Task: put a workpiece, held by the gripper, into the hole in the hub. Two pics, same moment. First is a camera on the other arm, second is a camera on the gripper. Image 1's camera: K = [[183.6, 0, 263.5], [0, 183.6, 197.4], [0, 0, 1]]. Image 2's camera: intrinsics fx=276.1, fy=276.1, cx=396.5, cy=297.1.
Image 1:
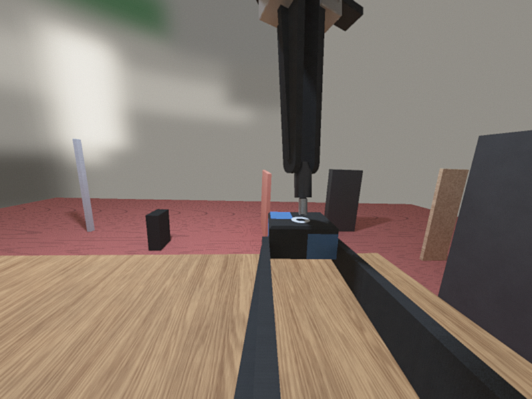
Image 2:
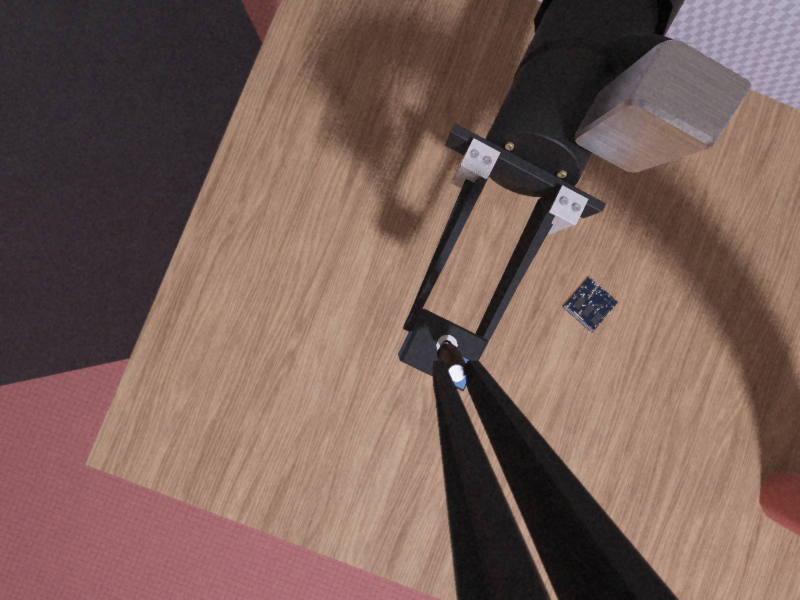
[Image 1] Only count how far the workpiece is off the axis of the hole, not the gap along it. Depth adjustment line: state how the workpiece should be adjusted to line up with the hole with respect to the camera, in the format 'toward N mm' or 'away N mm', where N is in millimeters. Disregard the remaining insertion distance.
toward 1.2 mm

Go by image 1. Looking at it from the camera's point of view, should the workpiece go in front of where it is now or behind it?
front

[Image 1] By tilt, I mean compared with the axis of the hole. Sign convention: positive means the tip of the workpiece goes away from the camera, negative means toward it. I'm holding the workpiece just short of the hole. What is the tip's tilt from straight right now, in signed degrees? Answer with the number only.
-10

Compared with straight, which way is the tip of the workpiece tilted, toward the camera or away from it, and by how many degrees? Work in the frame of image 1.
Toward the camera, 10°

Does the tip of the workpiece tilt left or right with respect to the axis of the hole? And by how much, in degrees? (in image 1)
Right, 3 degrees

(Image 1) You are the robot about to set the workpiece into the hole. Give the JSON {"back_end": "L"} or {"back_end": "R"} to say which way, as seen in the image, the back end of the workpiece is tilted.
{"back_end": "L"}
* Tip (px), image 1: (303, 215)
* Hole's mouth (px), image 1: (300, 219)
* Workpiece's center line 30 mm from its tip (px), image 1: (302, 167)
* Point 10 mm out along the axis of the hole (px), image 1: (301, 204)
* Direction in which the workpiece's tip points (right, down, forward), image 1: [0.01, 1.00, 0.01]
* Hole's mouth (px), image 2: (447, 345)
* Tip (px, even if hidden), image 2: (444, 346)
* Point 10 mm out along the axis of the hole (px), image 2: (451, 348)
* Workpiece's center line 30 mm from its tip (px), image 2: (455, 370)
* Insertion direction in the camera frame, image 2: [-0.05, 0.01, 1.00]
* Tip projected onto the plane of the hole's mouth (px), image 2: (443, 345)
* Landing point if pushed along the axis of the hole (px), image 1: (302, 219)
